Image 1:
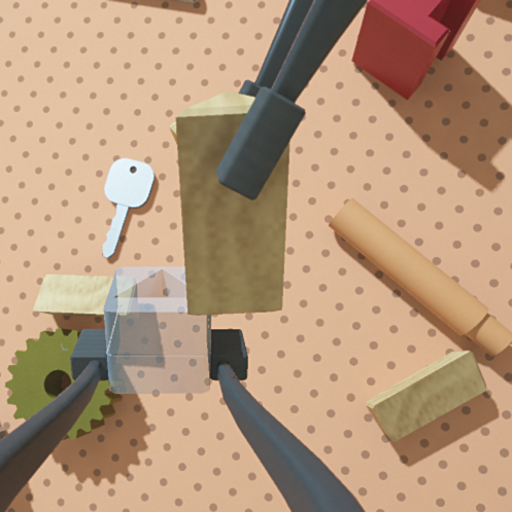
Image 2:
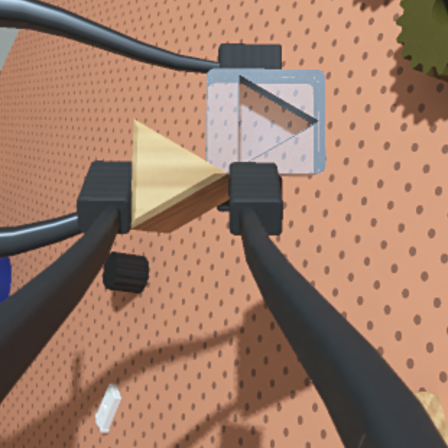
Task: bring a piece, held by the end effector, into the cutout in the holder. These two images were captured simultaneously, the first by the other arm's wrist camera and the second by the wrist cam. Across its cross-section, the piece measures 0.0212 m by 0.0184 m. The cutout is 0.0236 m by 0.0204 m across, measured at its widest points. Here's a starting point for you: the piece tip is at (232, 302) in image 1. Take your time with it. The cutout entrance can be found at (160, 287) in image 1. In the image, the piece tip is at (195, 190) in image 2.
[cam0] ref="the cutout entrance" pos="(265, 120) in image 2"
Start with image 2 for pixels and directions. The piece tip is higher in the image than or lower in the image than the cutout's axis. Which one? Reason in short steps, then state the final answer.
Tip at (195, 190), cutout at (265, 120)
Gap along the axis ≈ 3.6 mm
Pushed straight in, it lands at (195, 190)
Its miss has a component of 70.2 px down in the image
Scale that way ≈ 3.95 px/mm
Offset = 70.2 / 3.95 = 17.8 mm
Answer: Lower
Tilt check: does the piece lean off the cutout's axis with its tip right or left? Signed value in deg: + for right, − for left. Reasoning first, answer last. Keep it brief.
Tip at (195, 190)
30 mm back along its center line: (175, 180)
If it were straight, that would be at (191, 187)
The difference has a component of 15.8 px left
At about 4.8 px/mm, that's 15.8 / 4.8 = 3.3 mm
Its back end leans asin(3.3 / 30) = 6° that way, so its tip points right
Answer: 6
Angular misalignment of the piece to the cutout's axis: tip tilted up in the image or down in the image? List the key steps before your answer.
Tip at (195, 190)
30 mm back along its center line: (175, 180)
If it were straight, that would be at (191, 187)
The difference has a component of 7.9 px up in the image
At about 4.82 px/mm, that's 7.9 / 4.82 = 1.6 mm
Its back end leans asin(1.6 / 30) = 3° that way, so its tip points down in the image
Answer: Down
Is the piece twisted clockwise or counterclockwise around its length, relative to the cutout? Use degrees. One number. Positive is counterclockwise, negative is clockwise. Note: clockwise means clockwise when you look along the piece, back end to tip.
0
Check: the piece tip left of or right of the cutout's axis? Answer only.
Left
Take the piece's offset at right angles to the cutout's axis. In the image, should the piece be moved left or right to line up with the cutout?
Right
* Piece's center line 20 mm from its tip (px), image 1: (232, 223)
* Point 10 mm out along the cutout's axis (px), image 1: (159, 251)
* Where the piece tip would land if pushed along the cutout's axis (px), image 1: (232, 316)
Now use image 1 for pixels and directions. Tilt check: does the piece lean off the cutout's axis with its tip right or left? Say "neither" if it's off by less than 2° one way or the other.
Right
